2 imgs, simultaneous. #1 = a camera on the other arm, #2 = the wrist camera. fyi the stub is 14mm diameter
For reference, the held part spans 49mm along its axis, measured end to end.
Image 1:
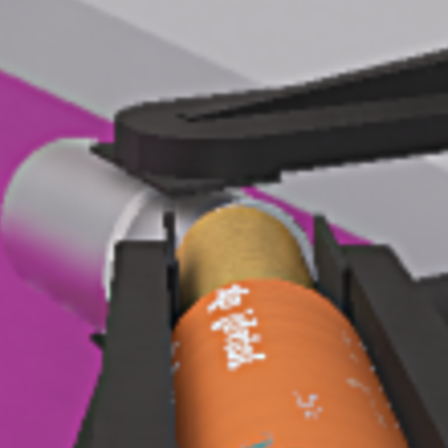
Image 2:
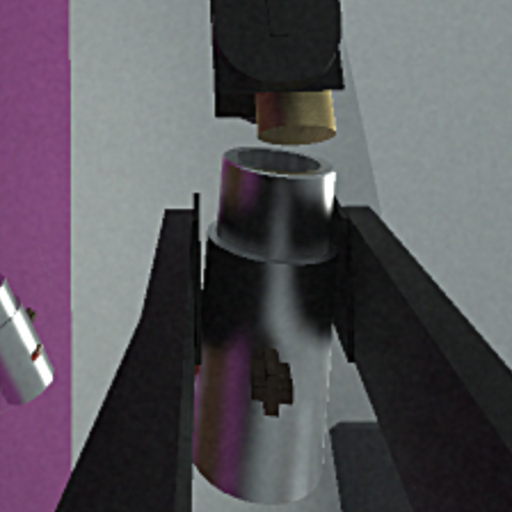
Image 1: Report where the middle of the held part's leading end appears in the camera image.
(248, 293)
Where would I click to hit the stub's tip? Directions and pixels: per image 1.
(240, 273)
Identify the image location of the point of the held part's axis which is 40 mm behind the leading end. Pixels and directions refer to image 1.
(98, 228)
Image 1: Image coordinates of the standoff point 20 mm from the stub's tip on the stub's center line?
(226, 215)
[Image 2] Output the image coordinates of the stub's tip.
(296, 135)
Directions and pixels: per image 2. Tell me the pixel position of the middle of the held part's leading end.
(278, 160)
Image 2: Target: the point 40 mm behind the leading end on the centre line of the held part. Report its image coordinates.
(259, 395)
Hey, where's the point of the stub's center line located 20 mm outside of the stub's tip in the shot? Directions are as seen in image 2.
(307, 257)
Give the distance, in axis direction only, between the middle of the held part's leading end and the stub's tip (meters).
0.0045 m
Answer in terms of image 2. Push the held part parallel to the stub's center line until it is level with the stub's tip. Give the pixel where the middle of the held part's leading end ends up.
(276, 134)
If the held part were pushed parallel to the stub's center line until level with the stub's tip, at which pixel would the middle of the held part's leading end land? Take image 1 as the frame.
(252, 309)
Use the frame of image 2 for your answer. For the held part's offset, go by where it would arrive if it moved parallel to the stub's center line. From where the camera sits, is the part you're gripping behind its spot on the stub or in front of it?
In front
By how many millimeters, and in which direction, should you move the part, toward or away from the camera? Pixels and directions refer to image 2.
1.6 mm away from the camera
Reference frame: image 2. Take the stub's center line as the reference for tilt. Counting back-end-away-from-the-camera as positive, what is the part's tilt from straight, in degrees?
26 degrees
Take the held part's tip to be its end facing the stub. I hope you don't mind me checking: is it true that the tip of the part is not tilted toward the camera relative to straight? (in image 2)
No
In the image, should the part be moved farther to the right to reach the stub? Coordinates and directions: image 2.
Yes
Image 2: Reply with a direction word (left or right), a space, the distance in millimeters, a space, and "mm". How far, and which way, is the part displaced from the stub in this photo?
left 3.6 mm
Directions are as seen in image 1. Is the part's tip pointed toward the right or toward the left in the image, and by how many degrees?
Toward the right, 27°
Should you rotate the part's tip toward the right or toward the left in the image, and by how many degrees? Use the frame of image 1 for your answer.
Toward the left, 27°
